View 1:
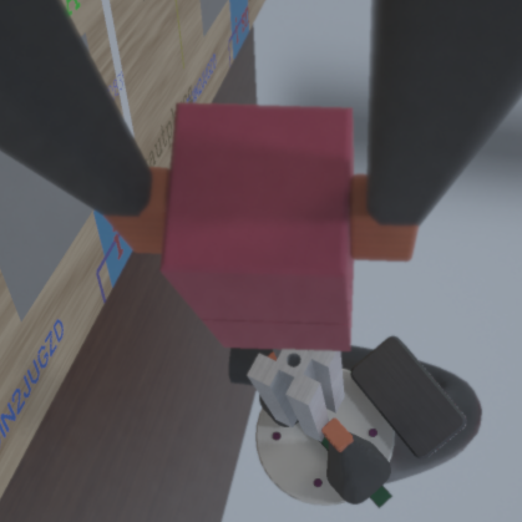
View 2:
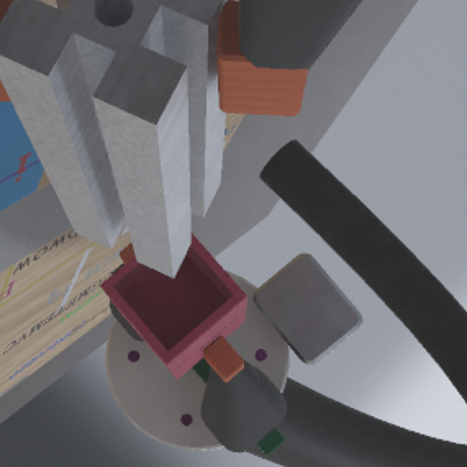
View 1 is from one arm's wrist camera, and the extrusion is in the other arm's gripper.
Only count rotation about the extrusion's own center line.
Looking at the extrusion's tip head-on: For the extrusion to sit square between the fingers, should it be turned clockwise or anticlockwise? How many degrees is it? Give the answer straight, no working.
Clockwise, 22°

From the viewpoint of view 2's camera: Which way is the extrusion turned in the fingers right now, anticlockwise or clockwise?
Clockwise

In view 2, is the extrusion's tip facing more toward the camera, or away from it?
Away

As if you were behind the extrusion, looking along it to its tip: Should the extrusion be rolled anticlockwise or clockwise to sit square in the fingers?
Anticlockwise
